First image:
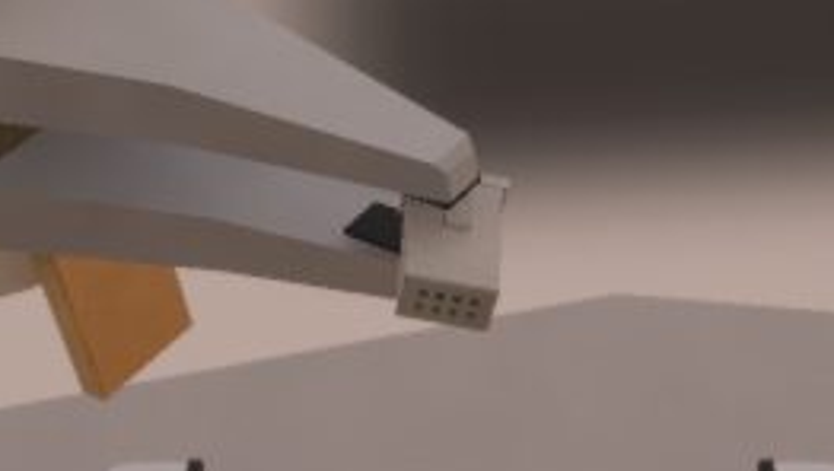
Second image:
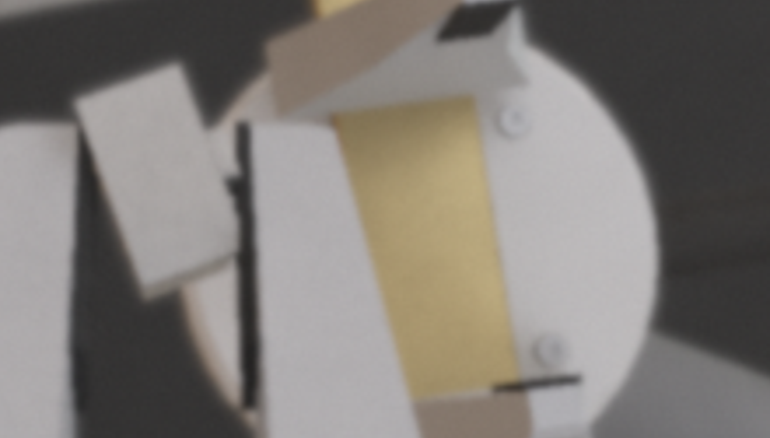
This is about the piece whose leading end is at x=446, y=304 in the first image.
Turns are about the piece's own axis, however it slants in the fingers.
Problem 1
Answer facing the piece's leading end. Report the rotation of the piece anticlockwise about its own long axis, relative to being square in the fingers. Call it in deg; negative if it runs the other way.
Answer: -20.2
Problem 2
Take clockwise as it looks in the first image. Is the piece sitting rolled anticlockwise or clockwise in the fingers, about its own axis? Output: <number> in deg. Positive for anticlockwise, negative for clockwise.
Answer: -20.2
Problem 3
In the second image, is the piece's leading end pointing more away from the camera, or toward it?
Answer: Away
